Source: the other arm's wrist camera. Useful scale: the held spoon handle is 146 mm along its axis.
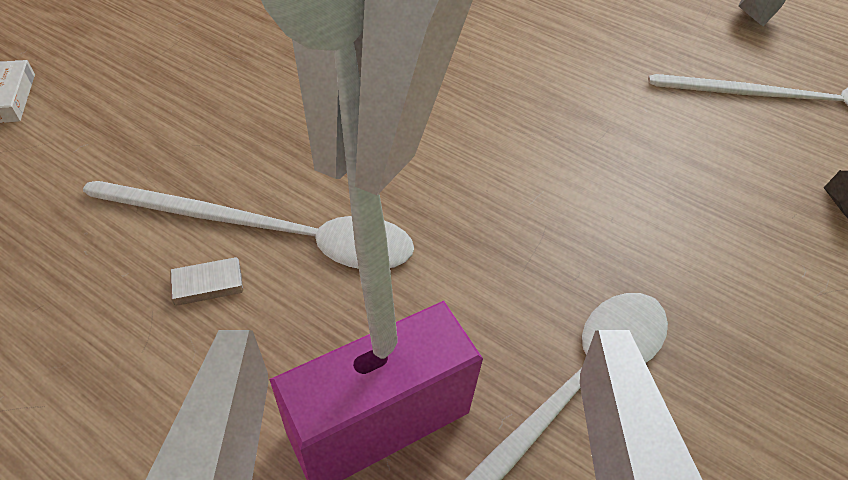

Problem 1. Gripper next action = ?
Swing the held spoon handle's tail end 4 deg right, pivoting on its bottom. Roll it 14 deg clockwise, as seen from its tail end. Move the held spoon handle 0.0047 m left and 0.0014 m toward the camera. Then guide it straight in.
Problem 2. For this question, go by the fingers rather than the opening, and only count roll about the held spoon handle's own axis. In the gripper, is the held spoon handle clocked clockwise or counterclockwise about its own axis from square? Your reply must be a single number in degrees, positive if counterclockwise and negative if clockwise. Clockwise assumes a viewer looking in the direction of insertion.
-20
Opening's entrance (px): (370, 361)
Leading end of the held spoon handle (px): (386, 352)
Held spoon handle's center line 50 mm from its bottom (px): (371, 247)
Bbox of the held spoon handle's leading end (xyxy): [379, 346, 393, 358]
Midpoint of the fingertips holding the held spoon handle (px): (365, 167)
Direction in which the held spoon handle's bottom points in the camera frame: [0.02, 0.63, 0.78]
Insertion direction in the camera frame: [-0.05, 0.62, 0.78]
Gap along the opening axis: 0.0025 m
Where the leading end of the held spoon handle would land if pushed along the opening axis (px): (386, 356)
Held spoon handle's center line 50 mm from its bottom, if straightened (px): (387, 248)
